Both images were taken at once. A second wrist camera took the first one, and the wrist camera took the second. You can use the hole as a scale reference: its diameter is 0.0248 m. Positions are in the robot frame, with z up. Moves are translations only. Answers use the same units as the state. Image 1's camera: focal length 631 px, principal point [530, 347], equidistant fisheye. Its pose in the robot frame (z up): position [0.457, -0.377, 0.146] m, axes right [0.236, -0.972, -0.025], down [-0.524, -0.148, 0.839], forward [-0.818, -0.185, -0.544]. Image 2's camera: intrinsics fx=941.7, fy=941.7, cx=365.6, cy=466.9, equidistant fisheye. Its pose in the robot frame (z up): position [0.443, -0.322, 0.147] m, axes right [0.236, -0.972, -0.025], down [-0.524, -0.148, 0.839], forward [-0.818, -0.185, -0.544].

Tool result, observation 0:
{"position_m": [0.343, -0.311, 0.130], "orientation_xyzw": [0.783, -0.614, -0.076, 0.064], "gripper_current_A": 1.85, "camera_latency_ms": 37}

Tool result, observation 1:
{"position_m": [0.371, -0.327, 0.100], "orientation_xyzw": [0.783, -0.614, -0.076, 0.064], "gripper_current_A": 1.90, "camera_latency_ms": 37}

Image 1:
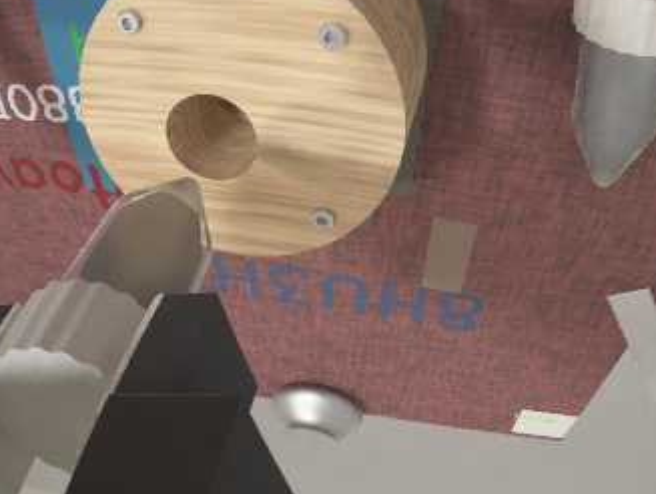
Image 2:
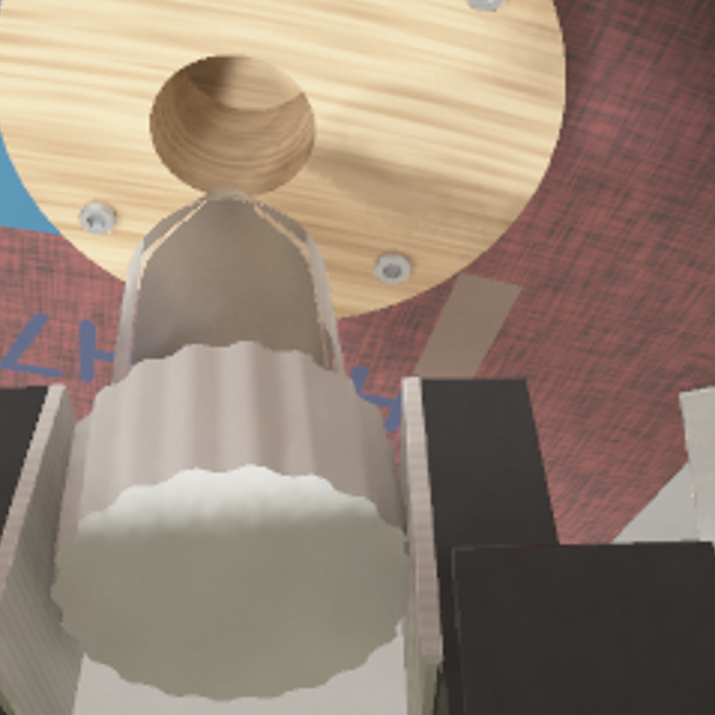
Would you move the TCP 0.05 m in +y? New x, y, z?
[0.371, -0.277, 0.100]
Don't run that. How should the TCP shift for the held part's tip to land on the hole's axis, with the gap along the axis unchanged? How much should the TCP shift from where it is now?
[0.002, 0.001, 0.000]
